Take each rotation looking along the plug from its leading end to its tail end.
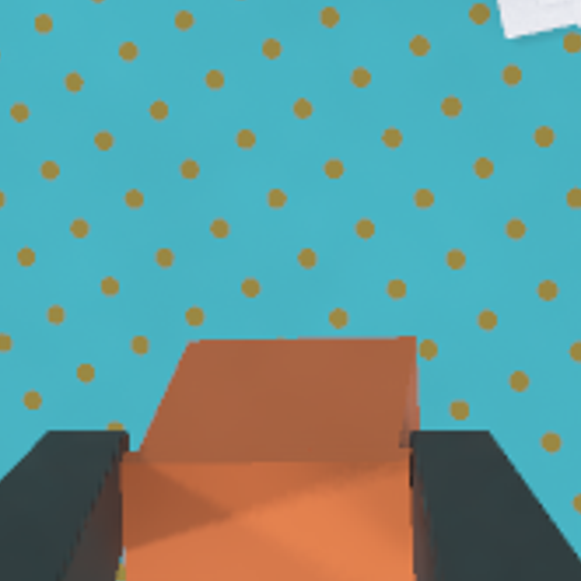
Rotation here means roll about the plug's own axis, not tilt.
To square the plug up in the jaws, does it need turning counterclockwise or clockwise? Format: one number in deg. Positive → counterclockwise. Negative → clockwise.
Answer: 3

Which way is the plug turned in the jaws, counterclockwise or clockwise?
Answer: Clockwise
